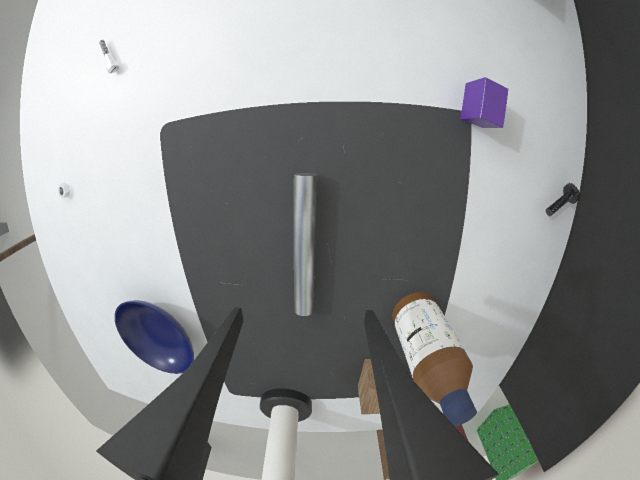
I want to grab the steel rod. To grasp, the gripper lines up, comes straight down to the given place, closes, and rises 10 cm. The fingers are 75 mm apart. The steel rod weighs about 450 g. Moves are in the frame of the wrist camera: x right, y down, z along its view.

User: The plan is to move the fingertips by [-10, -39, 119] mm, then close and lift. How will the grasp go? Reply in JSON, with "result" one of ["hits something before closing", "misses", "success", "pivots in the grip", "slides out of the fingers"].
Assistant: {"result": "success"}

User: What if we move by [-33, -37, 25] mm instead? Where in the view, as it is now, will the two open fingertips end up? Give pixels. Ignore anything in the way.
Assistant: [208, 251] and [311, 253]

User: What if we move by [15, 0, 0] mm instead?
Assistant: [266, 315] and [388, 315]

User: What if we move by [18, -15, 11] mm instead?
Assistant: [273, 288] and [389, 288]

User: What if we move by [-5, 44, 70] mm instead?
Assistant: [262, 338] and [344, 340]

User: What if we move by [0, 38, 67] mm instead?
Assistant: [266, 333] and [350, 335]

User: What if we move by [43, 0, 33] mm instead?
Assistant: [312, 303] and [412, 301]

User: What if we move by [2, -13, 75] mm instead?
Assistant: [268, 277] and [352, 278]

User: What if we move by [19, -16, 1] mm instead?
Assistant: [271, 288] and [395, 288]
